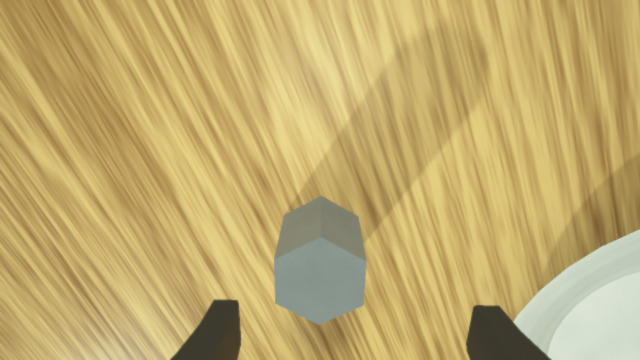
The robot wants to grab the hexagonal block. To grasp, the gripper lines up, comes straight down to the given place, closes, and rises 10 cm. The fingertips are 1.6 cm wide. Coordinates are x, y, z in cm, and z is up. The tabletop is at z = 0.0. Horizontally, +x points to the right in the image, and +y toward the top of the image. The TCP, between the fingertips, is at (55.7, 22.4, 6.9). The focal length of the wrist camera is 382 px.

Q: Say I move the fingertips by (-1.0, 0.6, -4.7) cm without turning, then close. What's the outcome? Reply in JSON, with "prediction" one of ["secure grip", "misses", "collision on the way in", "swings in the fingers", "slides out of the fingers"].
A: {"prediction": "secure grip"}

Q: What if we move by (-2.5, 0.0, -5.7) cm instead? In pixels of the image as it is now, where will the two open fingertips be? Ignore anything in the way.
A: (208, 226) and (362, 229)

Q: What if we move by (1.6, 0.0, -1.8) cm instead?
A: (299, 282) and (498, 286)
